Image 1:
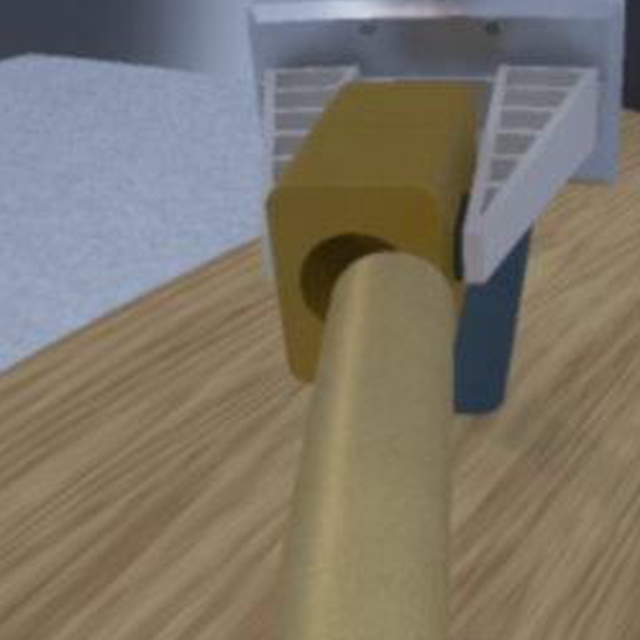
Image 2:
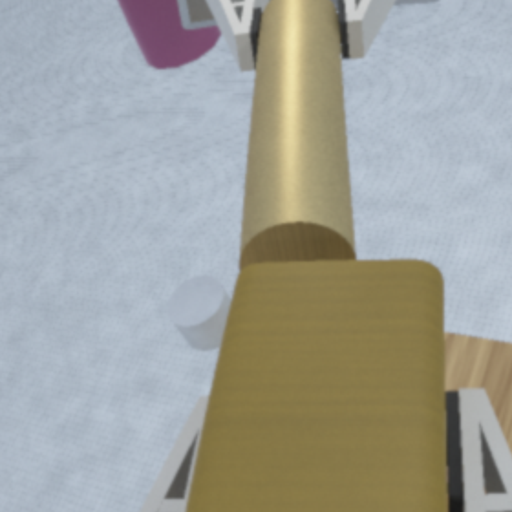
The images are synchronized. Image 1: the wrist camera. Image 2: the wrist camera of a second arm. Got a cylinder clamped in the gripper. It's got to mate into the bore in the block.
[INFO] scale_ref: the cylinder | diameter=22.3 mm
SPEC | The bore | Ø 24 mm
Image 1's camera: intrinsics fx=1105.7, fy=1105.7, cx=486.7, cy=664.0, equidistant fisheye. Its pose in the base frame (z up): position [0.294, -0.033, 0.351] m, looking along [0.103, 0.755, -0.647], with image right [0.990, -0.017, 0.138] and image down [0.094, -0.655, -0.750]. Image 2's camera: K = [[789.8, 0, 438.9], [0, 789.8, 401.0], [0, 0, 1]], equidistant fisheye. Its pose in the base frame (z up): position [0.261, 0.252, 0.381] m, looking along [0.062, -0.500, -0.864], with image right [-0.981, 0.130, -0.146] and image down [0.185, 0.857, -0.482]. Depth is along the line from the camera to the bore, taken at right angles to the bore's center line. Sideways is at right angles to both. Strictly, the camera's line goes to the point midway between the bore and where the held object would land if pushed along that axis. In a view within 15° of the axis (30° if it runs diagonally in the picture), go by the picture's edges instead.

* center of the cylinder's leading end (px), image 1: (392,306)
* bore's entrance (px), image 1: (358,286)
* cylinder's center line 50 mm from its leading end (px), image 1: (374,469)
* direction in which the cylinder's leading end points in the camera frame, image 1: [-0.02, -0.73, 0.69]
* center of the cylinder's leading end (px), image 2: (297,266)
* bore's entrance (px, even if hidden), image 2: (348,354)
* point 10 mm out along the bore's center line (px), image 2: (352,314)
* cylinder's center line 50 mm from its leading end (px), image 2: (298,120)
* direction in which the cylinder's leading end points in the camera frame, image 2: [0.13, 0.80, -0.58]
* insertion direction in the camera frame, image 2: [0.01, 0.78, -0.62]
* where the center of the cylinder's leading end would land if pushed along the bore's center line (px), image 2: (286,333)
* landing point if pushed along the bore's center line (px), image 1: (408,261)

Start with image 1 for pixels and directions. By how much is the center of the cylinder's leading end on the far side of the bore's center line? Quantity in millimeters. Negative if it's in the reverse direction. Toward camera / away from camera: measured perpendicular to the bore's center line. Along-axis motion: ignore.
-9.2

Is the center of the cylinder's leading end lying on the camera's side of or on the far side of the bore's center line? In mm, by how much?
camera's side, 9.2 mm

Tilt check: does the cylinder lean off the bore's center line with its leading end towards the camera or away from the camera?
away

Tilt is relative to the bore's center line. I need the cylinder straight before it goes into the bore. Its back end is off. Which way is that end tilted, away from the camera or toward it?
Toward the camera.

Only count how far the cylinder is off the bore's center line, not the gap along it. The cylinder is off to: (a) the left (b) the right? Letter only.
b

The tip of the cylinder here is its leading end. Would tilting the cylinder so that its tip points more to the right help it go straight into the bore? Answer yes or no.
yes

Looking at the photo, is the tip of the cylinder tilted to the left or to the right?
To the left.

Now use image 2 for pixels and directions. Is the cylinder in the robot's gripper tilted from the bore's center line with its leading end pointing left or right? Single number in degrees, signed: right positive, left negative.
+7

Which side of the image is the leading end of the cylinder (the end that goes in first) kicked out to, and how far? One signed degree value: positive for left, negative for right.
-7°
